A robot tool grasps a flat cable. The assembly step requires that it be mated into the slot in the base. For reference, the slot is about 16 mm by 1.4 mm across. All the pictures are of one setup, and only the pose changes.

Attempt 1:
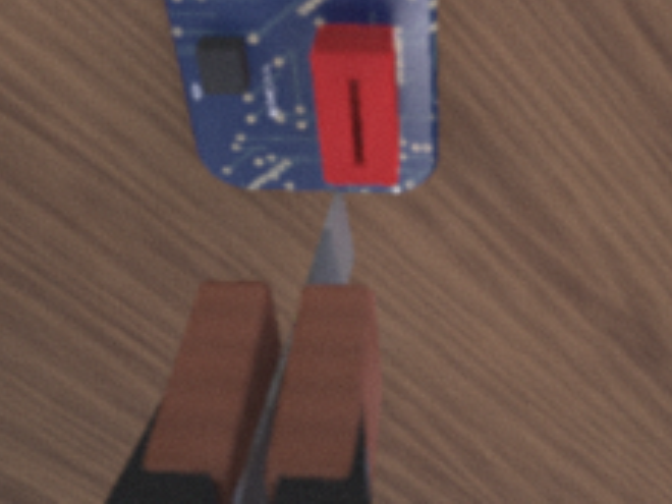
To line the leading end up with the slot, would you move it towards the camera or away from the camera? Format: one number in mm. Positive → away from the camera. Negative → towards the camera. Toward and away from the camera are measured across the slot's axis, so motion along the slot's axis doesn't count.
-1.4
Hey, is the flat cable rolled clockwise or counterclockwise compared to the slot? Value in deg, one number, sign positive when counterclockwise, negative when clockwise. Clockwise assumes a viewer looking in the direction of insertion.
0
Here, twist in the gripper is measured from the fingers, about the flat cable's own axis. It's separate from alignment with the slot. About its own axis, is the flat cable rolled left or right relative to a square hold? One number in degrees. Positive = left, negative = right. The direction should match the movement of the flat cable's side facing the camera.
1
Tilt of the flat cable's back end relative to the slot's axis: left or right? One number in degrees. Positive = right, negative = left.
-9
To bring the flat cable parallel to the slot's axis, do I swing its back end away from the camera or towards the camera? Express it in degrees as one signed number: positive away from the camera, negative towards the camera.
-9
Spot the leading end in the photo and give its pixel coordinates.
(345, 225)
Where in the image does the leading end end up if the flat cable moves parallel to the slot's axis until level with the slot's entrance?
(360, 132)
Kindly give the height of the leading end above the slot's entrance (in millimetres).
12.6 mm

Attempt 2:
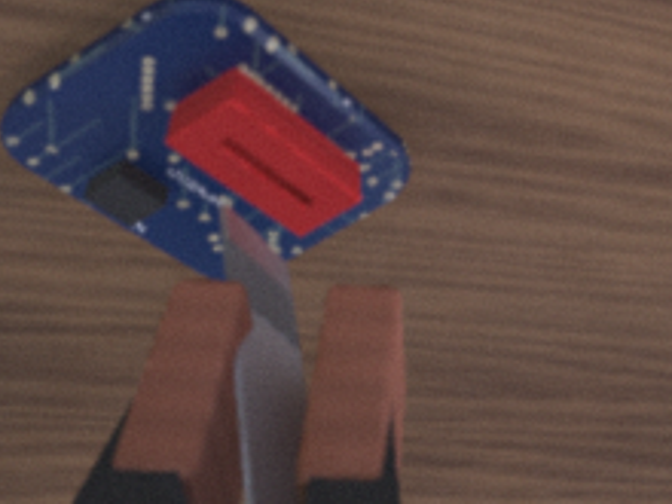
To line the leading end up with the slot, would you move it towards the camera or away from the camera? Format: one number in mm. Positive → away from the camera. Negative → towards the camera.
-4.2
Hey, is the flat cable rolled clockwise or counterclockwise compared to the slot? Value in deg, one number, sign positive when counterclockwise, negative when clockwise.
-13
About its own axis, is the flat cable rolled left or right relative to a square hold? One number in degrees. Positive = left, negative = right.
21
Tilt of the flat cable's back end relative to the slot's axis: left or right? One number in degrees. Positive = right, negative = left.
12
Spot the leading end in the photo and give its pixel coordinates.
(255, 236)
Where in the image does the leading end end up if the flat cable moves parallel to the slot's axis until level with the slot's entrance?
(258, 198)
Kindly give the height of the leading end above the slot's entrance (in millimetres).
4.8 mm

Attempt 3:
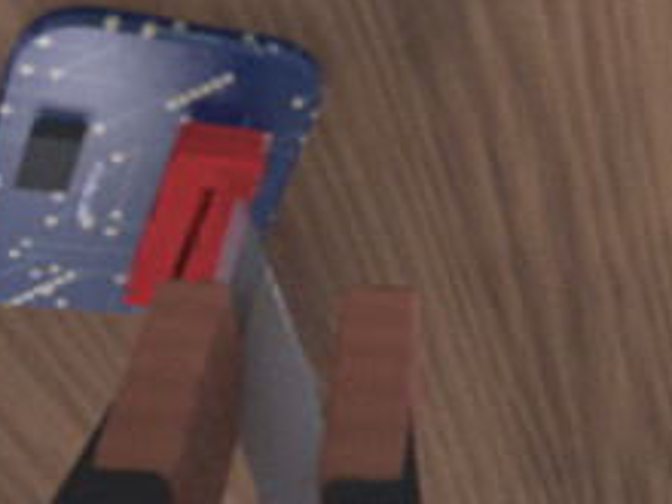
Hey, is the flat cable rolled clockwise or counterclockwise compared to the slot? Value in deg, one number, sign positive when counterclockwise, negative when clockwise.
1
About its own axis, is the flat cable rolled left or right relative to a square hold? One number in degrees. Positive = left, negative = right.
-19
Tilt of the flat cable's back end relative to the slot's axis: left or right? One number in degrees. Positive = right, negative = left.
18
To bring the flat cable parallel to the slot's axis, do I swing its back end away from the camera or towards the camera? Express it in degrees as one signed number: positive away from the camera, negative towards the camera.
10
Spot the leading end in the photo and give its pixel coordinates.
(223, 256)
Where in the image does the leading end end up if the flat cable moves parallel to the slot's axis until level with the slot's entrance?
(225, 236)
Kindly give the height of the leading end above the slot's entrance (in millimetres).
2.5 mm
